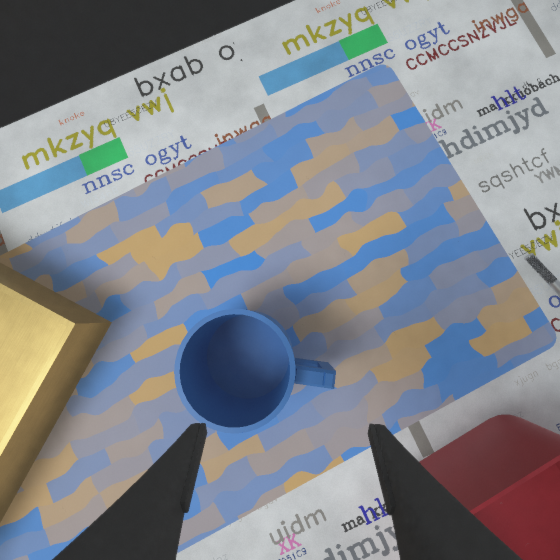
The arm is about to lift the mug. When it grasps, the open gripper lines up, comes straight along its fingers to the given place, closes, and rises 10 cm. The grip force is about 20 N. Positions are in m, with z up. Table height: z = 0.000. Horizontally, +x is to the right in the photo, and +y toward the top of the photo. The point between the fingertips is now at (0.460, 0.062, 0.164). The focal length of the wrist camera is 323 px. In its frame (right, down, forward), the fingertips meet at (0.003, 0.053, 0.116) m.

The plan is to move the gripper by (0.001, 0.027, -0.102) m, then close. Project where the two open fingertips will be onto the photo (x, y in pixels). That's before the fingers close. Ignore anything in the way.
(246, 334) and (331, 334)

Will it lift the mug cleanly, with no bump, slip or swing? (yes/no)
yes

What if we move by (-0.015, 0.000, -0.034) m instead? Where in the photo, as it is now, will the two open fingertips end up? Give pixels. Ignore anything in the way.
(192, 402) and (316, 402)

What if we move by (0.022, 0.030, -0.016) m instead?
(271, 339) and (410, 339)
